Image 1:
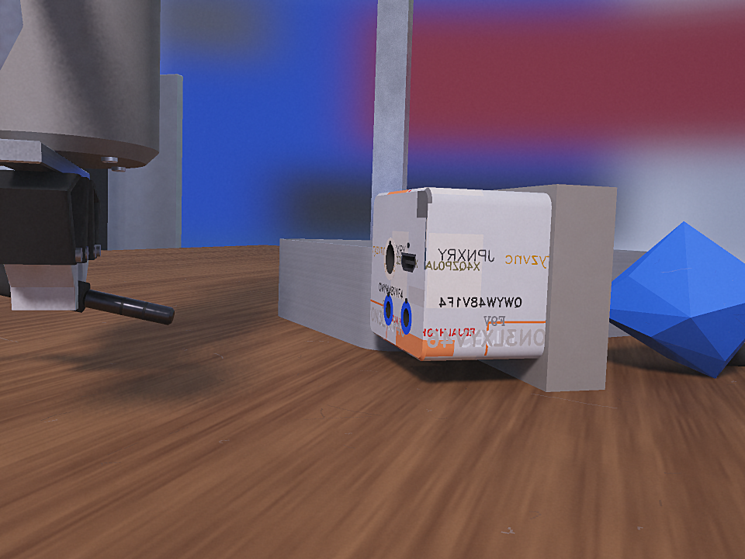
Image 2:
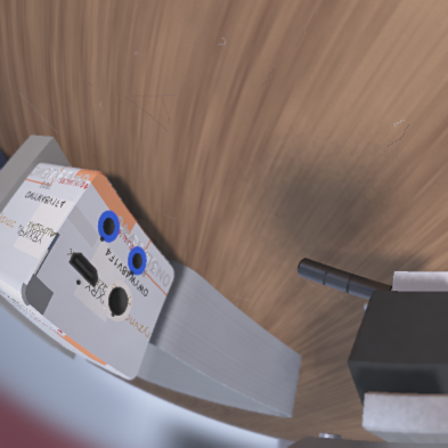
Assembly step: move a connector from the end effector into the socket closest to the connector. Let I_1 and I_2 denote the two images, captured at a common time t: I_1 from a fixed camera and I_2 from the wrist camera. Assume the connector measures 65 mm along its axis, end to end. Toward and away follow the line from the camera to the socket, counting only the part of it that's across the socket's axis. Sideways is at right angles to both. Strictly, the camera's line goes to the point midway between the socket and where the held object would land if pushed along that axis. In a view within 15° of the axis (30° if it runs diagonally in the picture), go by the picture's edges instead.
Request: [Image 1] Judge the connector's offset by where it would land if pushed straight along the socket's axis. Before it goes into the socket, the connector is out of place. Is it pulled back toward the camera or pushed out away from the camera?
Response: Pushed out
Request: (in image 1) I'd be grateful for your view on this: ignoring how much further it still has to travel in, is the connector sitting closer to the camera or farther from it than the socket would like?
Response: farther
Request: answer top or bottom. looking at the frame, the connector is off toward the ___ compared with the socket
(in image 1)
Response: top
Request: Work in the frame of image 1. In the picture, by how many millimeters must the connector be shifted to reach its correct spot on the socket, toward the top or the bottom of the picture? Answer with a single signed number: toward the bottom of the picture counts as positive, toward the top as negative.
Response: +0.8 mm
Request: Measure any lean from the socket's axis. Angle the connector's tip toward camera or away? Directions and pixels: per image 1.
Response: away
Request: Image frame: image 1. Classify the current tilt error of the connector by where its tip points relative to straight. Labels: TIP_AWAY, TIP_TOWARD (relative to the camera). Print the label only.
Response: TIP_TOWARD
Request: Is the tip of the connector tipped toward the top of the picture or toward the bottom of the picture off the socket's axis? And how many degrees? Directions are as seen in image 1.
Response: 13° down
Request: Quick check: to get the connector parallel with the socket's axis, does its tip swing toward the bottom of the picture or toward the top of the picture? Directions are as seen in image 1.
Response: up
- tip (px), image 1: (173, 316)
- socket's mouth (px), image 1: (406, 317)
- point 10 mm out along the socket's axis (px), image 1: (380, 317)
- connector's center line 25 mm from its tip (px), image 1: (99, 300)
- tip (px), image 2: (300, 265)
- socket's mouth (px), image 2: (108, 226)
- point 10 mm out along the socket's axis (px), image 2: (124, 230)
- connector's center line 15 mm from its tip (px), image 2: (344, 281)
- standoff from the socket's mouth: 83.9 mm
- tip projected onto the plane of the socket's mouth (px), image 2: (115, 235)
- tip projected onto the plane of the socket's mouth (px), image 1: (401, 315)
